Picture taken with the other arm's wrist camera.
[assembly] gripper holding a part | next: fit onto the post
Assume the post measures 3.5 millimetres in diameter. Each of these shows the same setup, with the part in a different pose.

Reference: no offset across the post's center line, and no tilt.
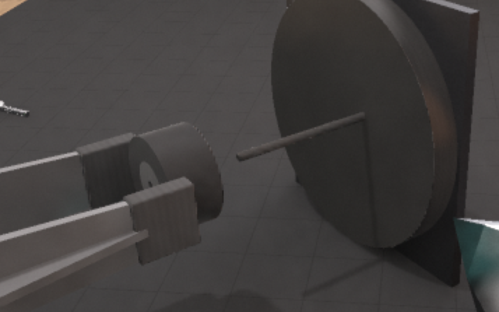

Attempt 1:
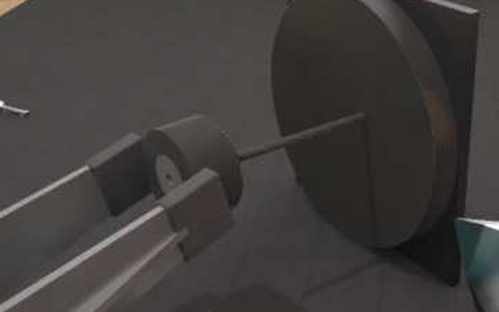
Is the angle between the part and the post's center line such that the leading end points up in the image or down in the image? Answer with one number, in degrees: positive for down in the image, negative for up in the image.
-2

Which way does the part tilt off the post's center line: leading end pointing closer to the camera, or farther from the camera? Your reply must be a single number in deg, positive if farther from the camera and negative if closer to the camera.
+5

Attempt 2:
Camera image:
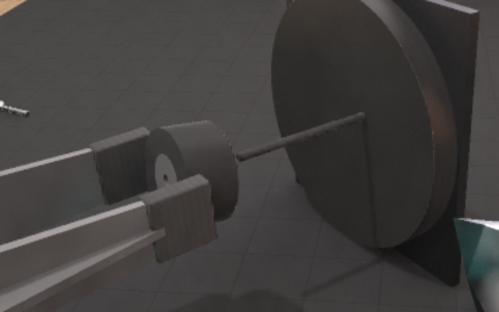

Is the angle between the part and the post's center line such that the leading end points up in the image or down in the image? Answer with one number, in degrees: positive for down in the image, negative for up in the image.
+7

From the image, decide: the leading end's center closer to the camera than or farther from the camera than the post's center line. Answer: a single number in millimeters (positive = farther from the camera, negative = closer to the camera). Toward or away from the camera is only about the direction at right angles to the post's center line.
-3.1

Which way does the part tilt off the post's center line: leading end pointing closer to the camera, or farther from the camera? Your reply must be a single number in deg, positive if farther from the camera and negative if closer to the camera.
+4

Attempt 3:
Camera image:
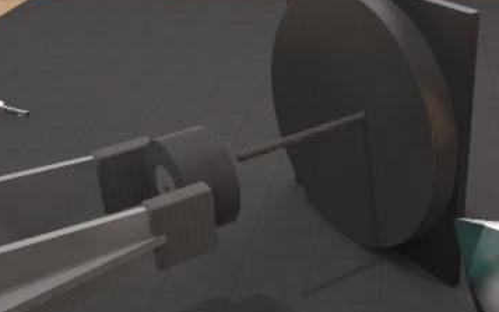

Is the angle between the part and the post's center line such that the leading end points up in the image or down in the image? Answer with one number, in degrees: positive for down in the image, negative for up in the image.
0

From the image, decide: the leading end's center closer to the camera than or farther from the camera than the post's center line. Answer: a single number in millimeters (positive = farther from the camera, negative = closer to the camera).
-5.3

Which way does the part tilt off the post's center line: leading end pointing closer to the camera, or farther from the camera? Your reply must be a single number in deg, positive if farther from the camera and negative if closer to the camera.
0

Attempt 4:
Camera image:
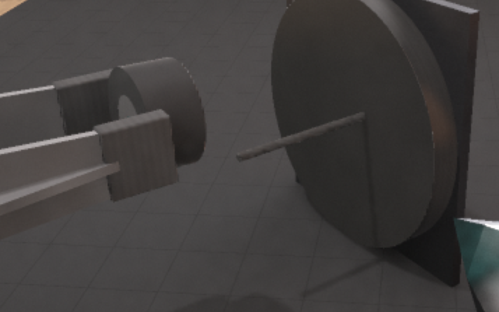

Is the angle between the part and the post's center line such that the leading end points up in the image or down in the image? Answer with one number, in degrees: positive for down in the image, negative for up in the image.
+3

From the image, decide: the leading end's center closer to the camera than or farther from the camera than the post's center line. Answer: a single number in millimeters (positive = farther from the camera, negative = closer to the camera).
-13.0

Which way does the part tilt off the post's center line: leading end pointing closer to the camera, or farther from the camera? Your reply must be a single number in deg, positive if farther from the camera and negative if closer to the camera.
+1

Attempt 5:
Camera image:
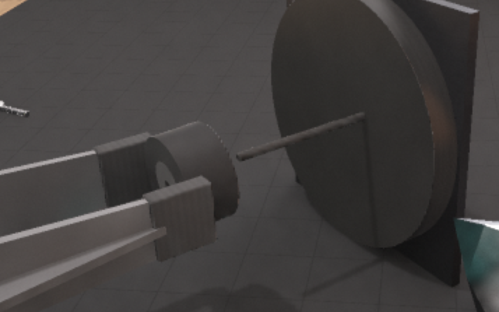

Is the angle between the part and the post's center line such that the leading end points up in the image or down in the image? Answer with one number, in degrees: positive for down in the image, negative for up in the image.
-2

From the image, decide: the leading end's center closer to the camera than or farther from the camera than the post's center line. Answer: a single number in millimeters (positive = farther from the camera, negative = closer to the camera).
+0.8

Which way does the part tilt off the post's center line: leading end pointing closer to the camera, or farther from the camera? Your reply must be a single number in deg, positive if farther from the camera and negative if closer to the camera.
-1

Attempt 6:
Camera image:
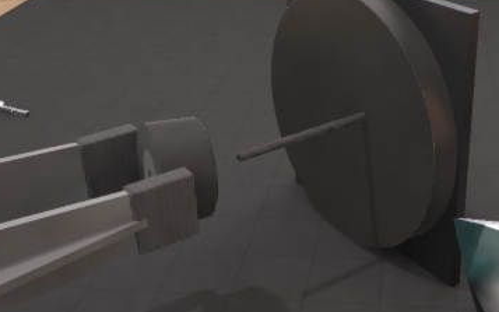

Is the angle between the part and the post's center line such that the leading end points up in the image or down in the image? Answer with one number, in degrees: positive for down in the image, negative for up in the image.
+10

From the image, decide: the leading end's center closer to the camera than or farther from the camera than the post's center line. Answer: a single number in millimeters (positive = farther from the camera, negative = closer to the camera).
-1.2

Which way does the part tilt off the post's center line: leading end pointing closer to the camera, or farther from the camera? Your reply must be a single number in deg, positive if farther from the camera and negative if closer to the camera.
-6
